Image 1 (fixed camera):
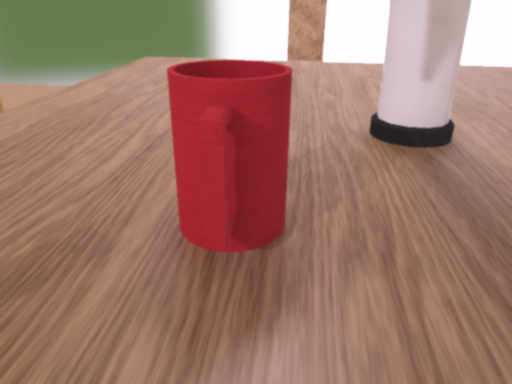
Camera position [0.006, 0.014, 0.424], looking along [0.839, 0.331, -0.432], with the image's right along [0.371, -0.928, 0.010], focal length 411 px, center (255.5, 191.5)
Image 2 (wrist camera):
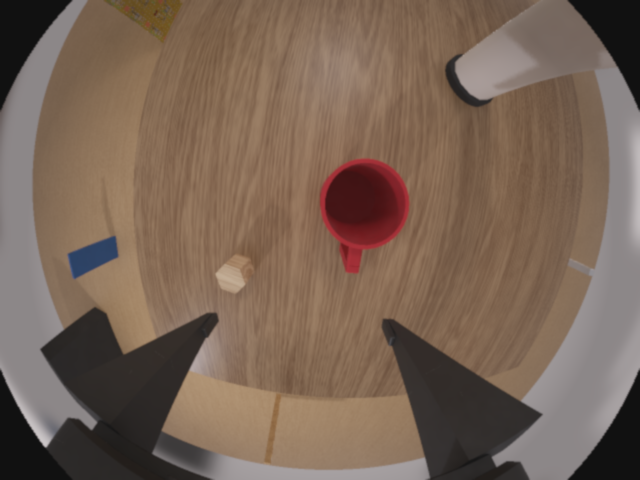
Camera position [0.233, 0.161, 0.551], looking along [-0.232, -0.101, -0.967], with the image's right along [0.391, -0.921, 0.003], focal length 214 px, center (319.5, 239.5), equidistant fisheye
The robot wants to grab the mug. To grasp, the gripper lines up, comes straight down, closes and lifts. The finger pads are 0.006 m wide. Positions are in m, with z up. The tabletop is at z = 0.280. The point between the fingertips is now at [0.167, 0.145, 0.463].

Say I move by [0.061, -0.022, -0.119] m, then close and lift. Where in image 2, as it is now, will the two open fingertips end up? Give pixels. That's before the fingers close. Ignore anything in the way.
[308, 203] and [394, 206]

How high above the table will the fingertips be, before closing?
0.064 m

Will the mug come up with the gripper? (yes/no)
yes

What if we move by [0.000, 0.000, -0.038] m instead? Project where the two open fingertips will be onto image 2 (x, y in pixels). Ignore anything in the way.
[240, 286] and [367, 289]

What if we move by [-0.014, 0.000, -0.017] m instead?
[225, 317] and [363, 323]
